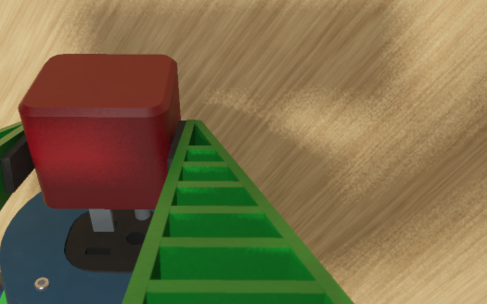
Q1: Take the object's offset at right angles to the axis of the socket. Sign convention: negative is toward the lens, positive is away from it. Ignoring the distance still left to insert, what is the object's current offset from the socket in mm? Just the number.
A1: 0.8
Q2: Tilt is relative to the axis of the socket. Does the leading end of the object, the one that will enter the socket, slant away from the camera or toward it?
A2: away
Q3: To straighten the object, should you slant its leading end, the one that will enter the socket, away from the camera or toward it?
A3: toward
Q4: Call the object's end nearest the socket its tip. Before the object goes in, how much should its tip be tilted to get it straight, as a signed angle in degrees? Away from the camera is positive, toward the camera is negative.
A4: -3°
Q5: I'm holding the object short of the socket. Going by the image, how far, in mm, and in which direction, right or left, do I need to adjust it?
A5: 2.4 mm, left
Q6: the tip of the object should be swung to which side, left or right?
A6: left
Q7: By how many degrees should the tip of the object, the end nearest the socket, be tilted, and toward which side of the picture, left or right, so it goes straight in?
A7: 6° to the left
